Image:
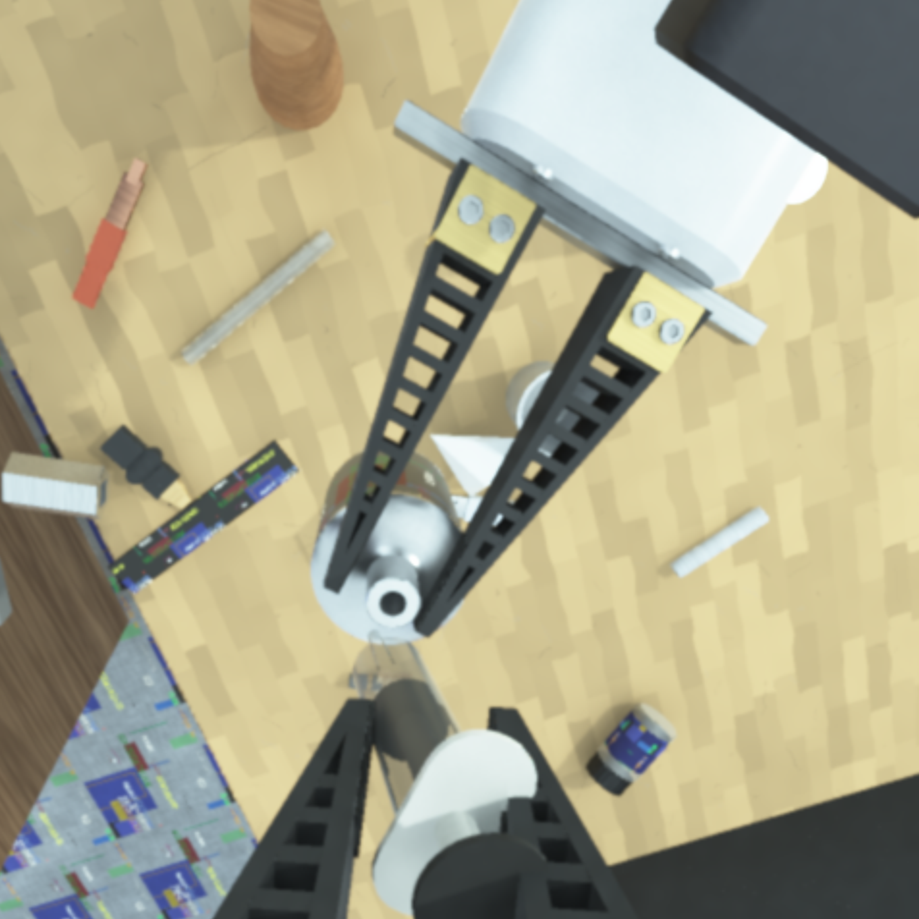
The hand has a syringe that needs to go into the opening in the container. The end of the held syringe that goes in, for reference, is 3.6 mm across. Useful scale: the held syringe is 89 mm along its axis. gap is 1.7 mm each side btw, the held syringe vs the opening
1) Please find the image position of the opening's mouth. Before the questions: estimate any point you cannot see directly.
(392, 603)
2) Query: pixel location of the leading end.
(373, 635)
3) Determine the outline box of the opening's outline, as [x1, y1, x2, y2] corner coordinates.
[378, 590, 406, 616]
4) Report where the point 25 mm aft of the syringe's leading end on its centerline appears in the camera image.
(393, 681)
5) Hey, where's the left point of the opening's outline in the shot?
(378, 604)
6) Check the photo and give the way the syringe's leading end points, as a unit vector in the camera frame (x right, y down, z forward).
[-0.17, -0.29, 0.94]
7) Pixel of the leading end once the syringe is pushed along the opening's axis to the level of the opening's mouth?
(374, 592)
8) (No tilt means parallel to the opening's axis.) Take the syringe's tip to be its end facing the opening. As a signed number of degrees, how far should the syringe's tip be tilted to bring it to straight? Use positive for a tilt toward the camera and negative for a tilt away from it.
+4°
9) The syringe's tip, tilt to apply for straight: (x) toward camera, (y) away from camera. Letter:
x
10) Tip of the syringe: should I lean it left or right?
Right.
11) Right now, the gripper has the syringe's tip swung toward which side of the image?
Left
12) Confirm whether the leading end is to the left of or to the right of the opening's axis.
left
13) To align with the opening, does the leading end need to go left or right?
right
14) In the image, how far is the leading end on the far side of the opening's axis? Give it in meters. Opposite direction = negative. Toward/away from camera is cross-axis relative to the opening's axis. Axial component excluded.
-0.003
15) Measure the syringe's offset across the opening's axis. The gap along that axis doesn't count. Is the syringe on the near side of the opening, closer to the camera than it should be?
Yes
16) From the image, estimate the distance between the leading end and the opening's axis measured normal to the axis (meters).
0.006 m
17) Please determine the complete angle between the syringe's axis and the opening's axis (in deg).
10°
